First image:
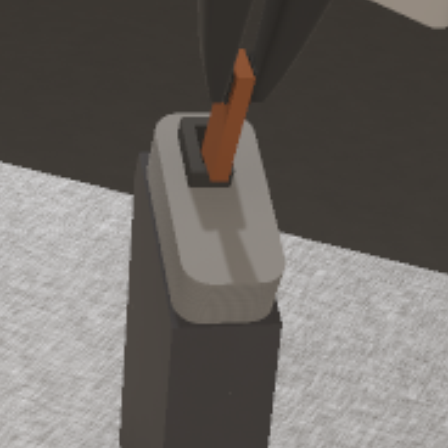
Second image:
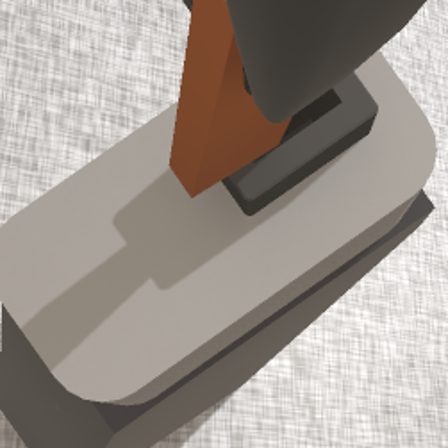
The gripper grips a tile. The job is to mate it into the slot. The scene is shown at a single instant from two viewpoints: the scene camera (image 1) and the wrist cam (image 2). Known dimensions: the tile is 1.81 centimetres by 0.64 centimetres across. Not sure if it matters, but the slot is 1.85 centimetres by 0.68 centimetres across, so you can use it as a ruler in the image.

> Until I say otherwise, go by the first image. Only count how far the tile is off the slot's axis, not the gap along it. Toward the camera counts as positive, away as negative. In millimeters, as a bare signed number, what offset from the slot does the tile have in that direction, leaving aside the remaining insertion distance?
12.2
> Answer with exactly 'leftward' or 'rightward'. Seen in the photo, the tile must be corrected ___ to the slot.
leftward
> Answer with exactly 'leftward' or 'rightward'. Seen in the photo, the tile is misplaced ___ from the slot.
rightward
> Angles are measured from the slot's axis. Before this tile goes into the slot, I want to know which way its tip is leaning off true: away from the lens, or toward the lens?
Toward the lens
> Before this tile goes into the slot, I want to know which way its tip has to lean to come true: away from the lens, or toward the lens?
Away from the lens
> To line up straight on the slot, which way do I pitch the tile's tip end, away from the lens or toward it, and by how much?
Away from the lens, 11.3°
